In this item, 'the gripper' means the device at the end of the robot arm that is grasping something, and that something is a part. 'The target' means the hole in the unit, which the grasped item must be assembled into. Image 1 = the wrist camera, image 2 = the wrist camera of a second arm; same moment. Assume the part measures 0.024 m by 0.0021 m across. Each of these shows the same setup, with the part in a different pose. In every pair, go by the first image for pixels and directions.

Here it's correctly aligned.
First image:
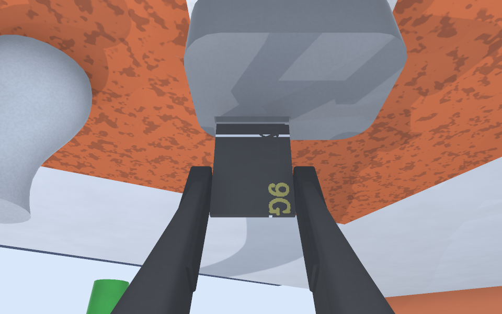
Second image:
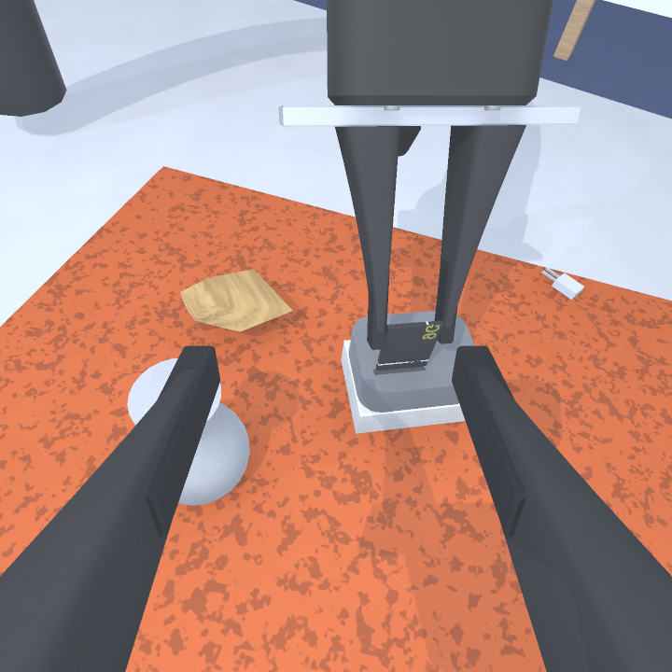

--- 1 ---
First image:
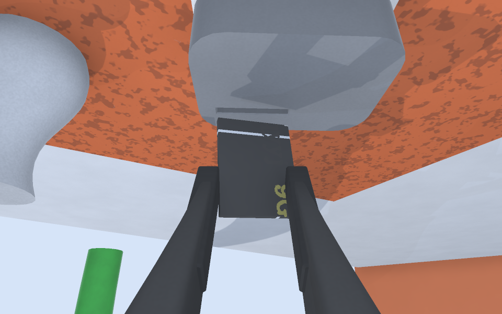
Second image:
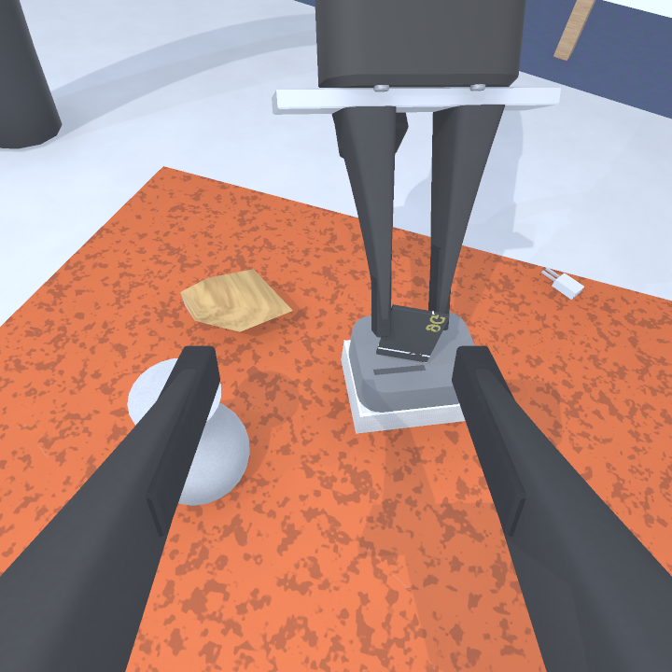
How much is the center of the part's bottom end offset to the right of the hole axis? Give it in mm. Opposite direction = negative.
0.2
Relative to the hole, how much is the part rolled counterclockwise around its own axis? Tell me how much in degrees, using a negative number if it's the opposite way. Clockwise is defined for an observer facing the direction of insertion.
-14.9
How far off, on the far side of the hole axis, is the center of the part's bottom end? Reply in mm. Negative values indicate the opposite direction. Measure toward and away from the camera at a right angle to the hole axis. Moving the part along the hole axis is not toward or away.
-2.7
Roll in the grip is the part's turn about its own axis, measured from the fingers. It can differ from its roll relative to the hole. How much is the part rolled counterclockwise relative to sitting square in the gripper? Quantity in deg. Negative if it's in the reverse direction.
-16.9
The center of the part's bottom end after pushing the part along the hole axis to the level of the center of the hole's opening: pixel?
[253, 107]
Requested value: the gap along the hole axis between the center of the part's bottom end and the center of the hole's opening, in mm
6.4

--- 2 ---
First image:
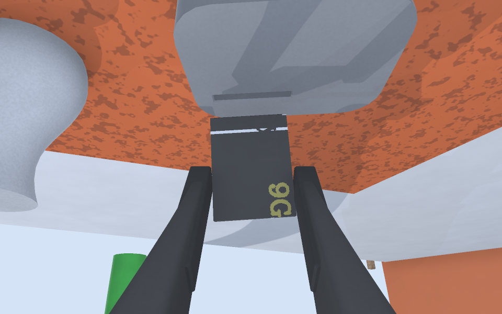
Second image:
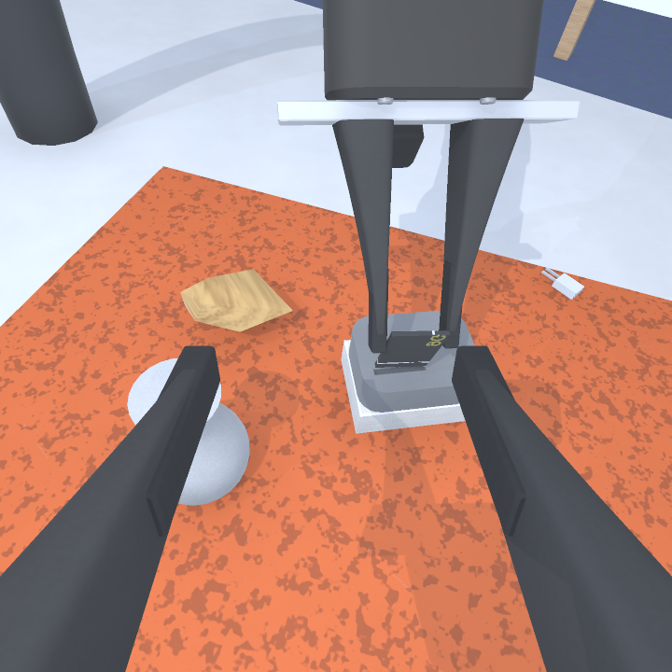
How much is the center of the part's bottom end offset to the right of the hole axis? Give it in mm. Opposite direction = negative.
-1.5
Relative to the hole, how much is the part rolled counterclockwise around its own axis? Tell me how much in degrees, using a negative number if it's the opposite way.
-2.8
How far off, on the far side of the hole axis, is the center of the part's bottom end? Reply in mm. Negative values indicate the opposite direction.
1.8
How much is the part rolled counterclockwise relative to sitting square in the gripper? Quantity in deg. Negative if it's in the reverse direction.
-0.6
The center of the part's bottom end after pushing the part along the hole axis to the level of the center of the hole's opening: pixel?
[247, 100]
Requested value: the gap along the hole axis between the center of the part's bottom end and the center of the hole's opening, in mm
6.5

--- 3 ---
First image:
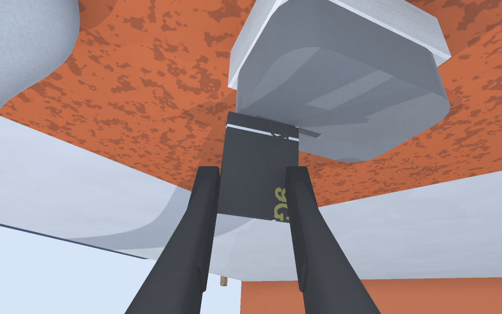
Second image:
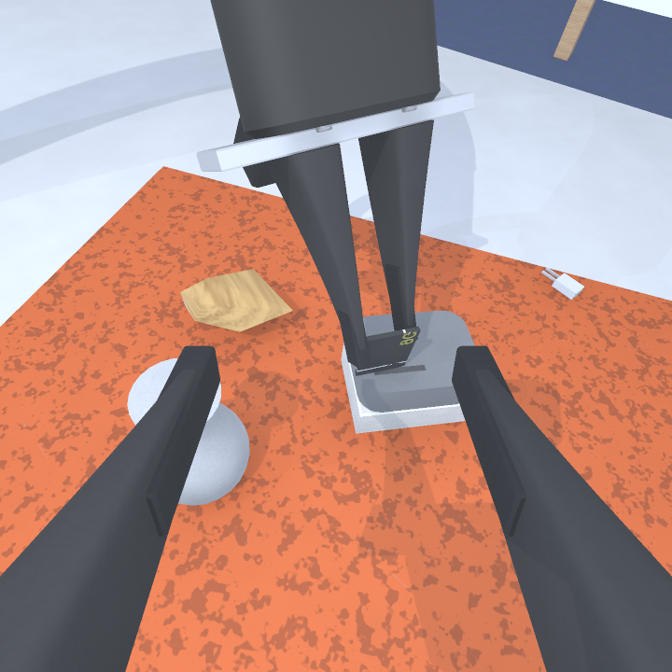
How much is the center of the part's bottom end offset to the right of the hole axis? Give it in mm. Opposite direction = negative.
-8.3
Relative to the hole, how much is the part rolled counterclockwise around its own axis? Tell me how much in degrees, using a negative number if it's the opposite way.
6.8
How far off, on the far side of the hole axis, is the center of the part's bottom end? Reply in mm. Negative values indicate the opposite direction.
-5.4
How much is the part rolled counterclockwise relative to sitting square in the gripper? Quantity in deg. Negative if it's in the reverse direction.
-17.3
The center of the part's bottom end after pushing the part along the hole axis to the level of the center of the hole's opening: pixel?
[264, 119]
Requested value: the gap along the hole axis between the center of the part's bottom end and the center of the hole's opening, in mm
0.4

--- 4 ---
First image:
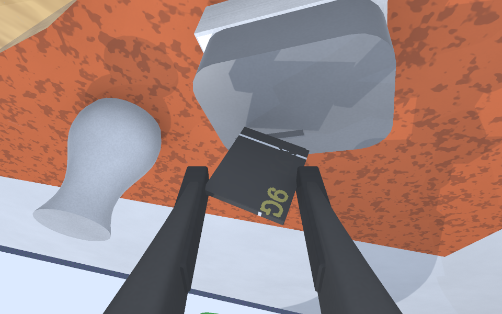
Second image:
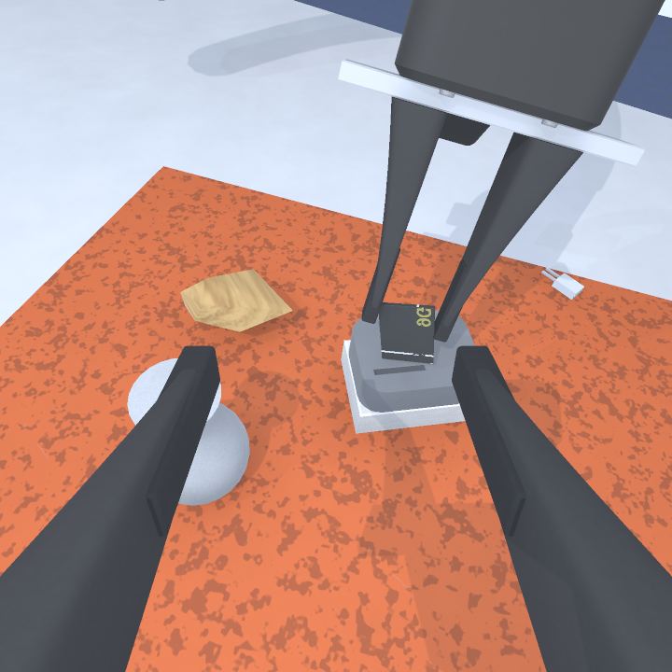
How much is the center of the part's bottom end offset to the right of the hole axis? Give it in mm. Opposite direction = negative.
2.5
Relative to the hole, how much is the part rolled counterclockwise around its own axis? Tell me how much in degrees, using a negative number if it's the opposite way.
-24.9
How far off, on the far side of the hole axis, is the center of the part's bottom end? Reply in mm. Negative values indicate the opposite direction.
-3.4
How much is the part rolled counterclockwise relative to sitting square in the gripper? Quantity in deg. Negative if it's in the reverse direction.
-9.5
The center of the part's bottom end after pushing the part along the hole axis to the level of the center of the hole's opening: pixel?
[277, 132]
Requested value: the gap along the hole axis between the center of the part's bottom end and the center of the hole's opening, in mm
3.8
